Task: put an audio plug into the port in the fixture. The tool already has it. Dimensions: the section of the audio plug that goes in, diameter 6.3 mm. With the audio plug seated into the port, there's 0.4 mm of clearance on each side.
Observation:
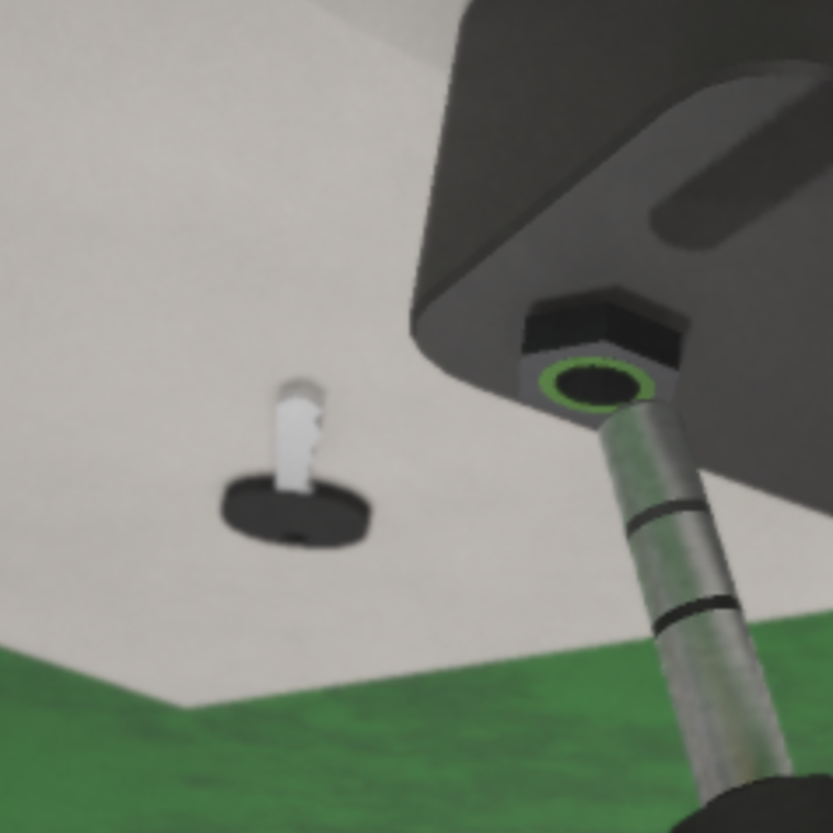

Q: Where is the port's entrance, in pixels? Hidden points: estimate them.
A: (597,385)

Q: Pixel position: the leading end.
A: (636,414)

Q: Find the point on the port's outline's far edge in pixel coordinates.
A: (596,405)

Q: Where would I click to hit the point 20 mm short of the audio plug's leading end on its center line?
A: (710,663)

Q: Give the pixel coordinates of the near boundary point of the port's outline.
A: (598,364)

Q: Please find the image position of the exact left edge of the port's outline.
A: (554,382)

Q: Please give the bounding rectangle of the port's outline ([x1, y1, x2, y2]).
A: [554, 364, 640, 405]

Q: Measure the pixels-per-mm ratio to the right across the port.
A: 12.2

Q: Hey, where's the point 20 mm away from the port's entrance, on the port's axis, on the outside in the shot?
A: (577,616)

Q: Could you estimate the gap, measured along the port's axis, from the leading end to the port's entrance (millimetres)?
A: 7.5

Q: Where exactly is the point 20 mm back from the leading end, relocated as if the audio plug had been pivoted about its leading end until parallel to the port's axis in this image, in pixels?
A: (617,678)

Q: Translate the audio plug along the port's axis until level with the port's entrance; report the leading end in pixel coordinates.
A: (642,328)

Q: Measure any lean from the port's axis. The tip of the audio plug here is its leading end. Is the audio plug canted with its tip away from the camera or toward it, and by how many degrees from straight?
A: Tip away from the camera, 3°

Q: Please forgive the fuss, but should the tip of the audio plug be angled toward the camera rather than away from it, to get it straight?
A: Yes

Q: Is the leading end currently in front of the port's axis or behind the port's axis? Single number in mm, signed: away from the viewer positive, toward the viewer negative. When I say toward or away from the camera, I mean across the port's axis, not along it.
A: -9.8

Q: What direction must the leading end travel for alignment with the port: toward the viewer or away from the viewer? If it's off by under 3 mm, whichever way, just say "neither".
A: Away

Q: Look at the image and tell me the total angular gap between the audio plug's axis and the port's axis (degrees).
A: 18
